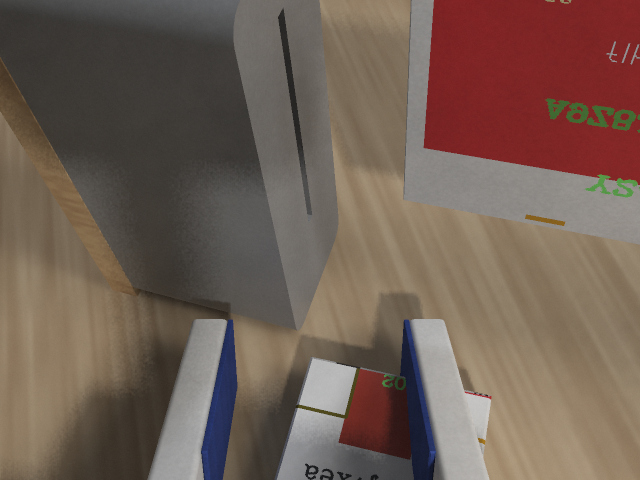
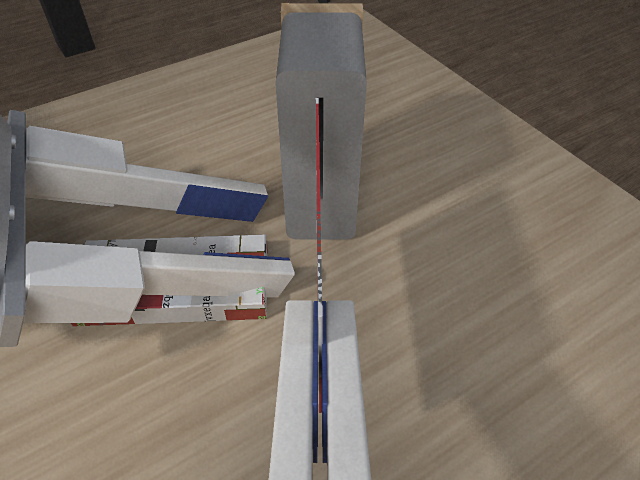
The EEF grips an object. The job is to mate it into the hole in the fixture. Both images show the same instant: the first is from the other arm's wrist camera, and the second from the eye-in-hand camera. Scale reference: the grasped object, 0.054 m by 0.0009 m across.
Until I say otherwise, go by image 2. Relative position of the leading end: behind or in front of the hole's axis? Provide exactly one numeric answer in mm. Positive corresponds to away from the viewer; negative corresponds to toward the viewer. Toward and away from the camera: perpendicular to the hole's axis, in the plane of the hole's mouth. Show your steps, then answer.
Image 2: leading end at (317, 159), hole at (320, 154)
Image 1: leading end at (407, 97), hole at (298, 133)
Let g be the gap along the axis, d the offset away from image 2's camera, and s the offset to the right in image 2
s ≈ -1.1 mm
In image 2 it looks 2.1 mm out along the axis: 0.65 g + 0.76 d = 2.1
In image 1 it looks 16.6 mm out along the axis: 0.96 g + 0.22 d + 0.19 s = 16.6
Solving: g = 21.0 mm, d = -15.2 mm
So: -15.2
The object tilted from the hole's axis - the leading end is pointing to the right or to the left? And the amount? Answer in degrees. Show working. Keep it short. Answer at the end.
Leading end at (317, 159)
50 mm back along its center line: (318, 265)
If it were straight, that would be at (315, 265)
The difference has a component of 3.5 px to the right
At about 3.22 px/mm, that's 3.5 / 3.22 = 1.1 mm
Its tail end leans asin(1.1 / 50) = 1° that way, so its leading end points to the left
So: 1° left
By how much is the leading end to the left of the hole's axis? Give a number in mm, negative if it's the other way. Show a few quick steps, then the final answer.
Leading end at (317, 159), hole at (320, 154)
Gap along the axis ≈ 21.1 mm
Pushed straight in, it lands at (318, 124)
Its miss has a component of 2.6 px to the left
Scale that way ≈ 2.46 px/mm
Offset = 2.6 / 2.46 = 1.1 mm
So: 1.1
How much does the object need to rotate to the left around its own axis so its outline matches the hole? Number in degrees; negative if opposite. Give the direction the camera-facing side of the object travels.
0
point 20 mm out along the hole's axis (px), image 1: (400, 153)
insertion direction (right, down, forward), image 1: [-0.95, -0.22, 0.24]
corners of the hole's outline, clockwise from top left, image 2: (316, 97), (323, 97), (322, 201), (317, 201)
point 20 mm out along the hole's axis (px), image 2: (319, 187)
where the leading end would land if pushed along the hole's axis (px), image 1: (287, 76)
